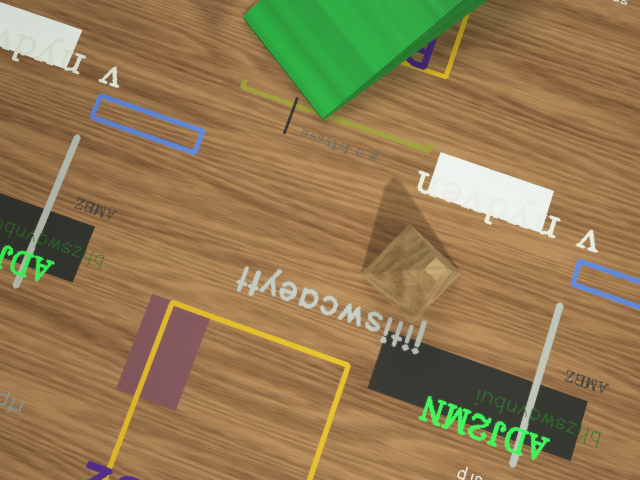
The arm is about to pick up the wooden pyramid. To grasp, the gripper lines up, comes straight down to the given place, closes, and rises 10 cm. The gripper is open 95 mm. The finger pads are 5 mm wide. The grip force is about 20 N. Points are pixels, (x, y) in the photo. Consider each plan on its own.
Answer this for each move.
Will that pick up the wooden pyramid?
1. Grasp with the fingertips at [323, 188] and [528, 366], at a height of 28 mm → Yes.
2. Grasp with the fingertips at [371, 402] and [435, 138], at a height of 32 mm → No.
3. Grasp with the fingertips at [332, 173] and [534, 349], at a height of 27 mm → Yes.
